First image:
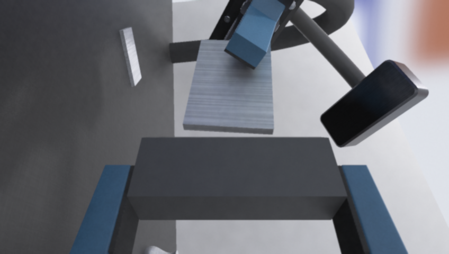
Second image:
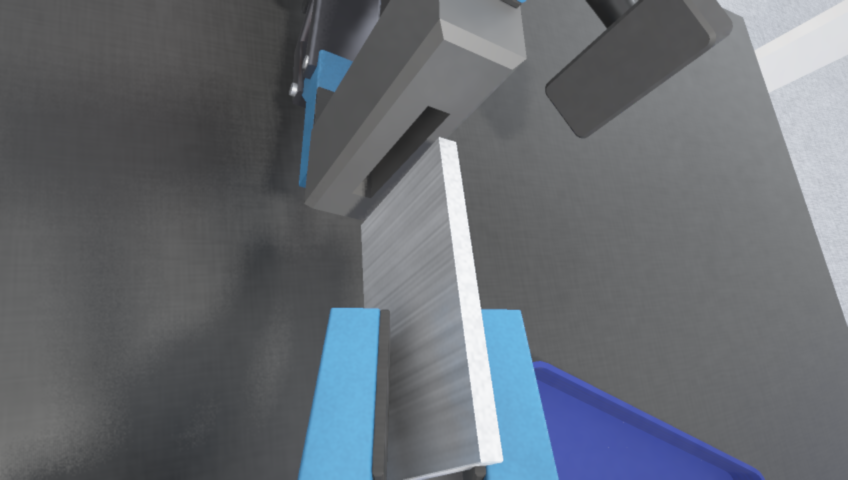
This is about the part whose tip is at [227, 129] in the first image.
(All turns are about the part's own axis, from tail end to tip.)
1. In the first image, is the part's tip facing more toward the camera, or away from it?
toward

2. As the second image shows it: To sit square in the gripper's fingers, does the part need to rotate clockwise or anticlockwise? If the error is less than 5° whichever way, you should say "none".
anticlockwise

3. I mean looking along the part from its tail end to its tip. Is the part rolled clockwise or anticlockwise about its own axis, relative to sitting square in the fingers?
clockwise
